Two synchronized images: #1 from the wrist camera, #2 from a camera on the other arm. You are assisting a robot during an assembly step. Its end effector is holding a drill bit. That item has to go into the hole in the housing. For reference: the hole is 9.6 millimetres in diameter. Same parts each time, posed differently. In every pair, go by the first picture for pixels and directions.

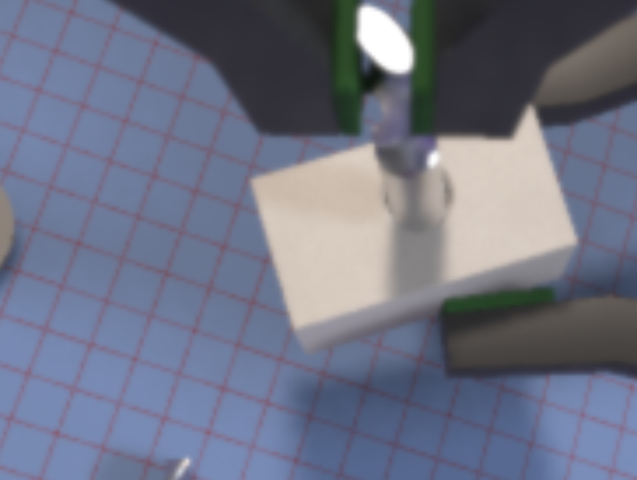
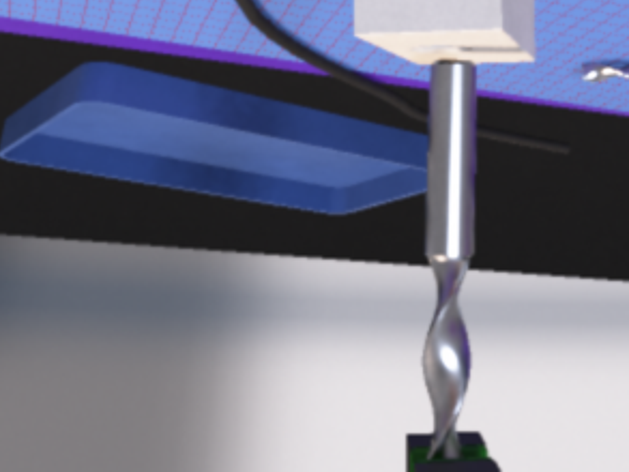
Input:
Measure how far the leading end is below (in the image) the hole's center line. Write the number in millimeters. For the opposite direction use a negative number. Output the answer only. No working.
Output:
2.2
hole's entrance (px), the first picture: (417, 194)
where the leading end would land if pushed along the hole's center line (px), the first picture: (419, 209)
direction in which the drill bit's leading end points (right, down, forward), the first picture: [0.02, 0.27, 0.96]

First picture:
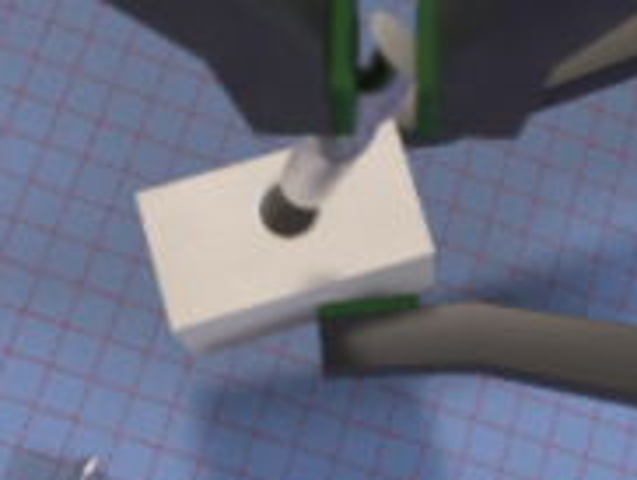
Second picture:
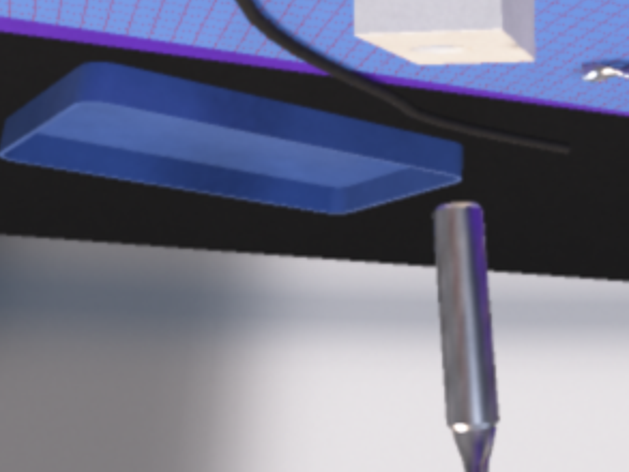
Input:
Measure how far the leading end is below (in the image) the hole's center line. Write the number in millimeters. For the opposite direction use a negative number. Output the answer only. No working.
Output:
2.1
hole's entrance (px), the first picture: (288, 208)
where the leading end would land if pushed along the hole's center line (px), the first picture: (318, 221)
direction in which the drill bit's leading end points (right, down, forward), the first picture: [-0.22, 0.21, 0.95]

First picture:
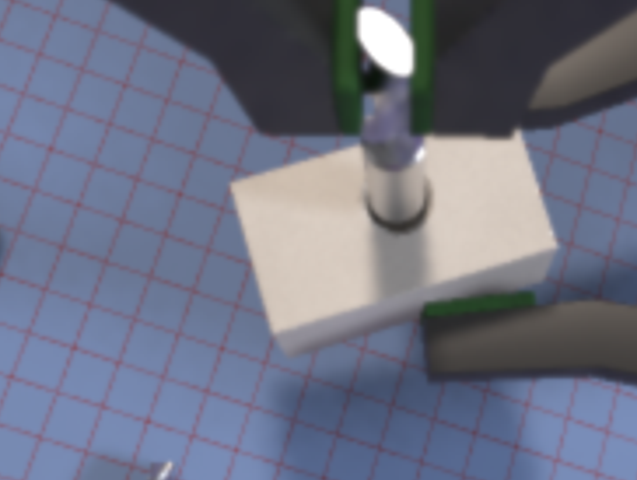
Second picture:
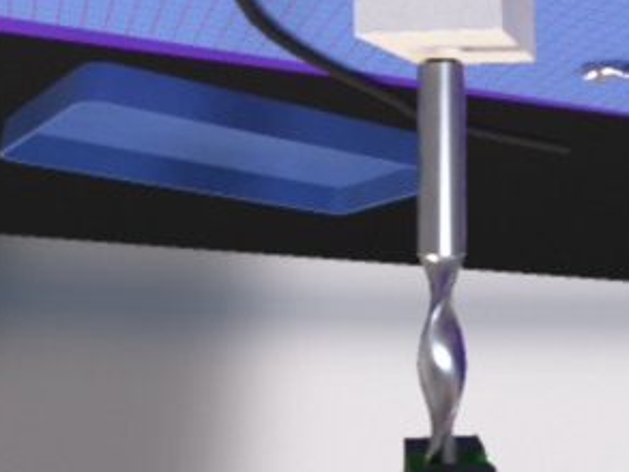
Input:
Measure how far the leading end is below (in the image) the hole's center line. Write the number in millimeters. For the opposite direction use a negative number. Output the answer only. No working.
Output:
0.0
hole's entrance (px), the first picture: (397, 198)
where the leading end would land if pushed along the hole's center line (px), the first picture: (397, 198)
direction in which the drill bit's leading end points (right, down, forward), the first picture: [-0.03, 0.25, 0.97]

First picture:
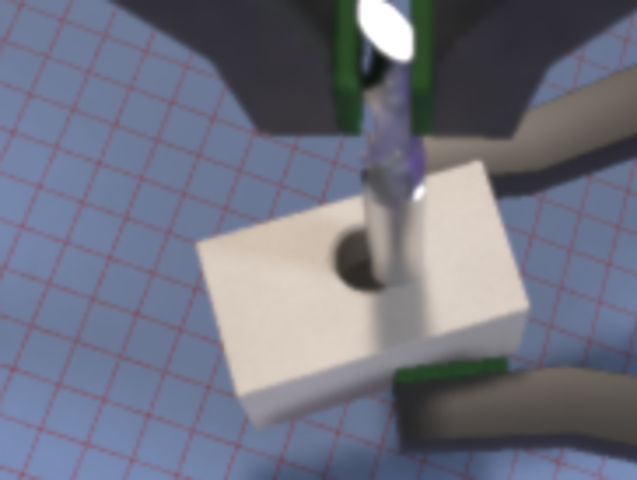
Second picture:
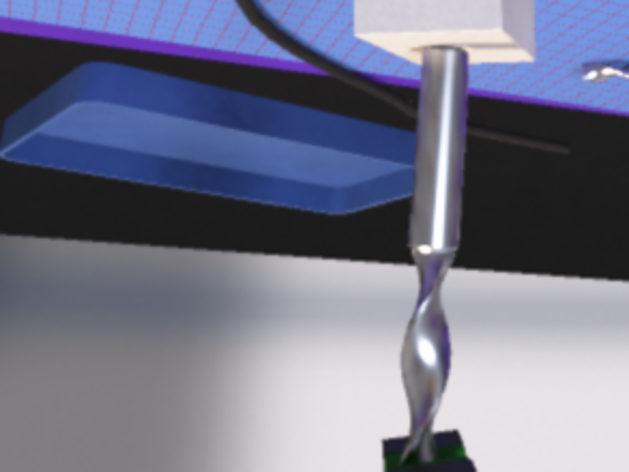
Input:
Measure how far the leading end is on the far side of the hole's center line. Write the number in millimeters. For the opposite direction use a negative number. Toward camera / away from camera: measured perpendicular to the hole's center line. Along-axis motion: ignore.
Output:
-1.0
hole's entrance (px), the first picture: (366, 258)
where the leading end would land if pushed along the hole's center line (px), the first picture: (396, 262)
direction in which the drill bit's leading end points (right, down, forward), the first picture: [-0.03, 0.39, 0.92]

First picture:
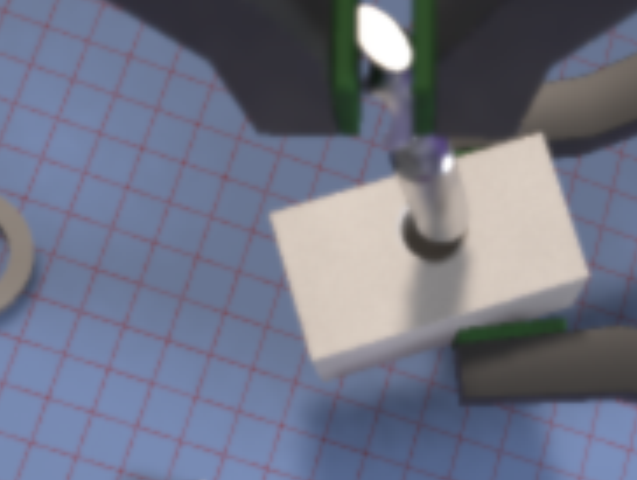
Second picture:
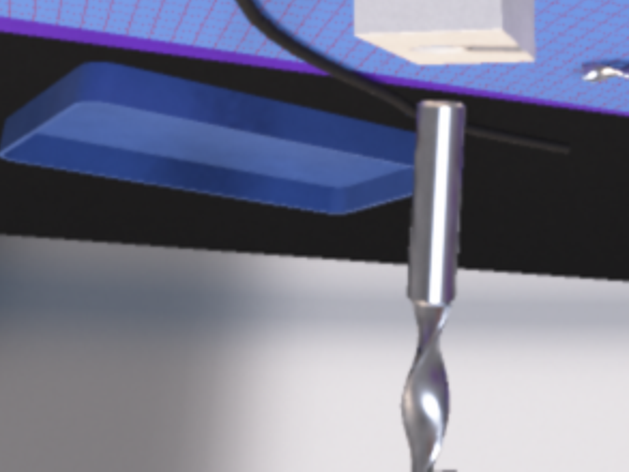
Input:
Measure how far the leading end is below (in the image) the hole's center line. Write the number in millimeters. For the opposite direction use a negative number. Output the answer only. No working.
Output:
-0.1
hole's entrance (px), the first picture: (432, 228)
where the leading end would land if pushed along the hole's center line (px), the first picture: (442, 228)
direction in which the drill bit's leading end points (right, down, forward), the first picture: [0.07, 0.29, 0.95]

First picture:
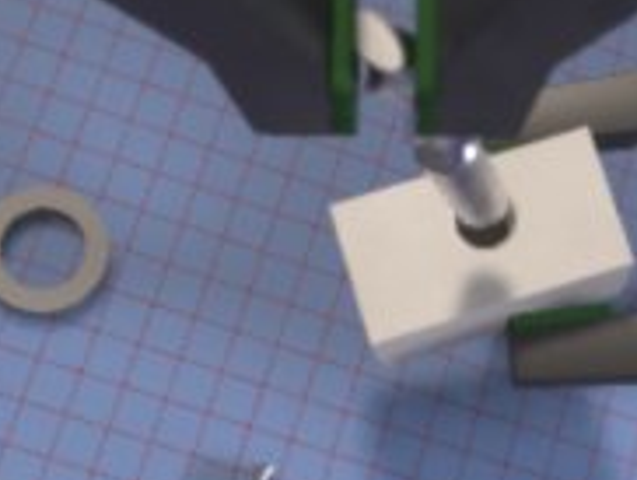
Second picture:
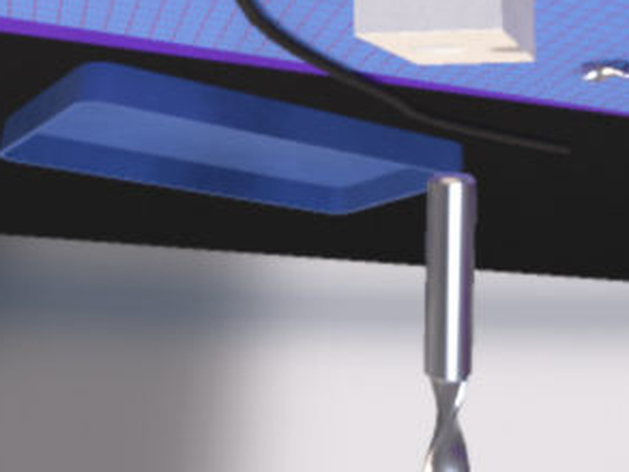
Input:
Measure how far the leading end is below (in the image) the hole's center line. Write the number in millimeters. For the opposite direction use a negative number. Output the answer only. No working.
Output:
1.8
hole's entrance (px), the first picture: (483, 218)
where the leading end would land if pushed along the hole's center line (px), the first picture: (483, 230)
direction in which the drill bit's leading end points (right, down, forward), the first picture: [0.15, 0.26, 0.95]
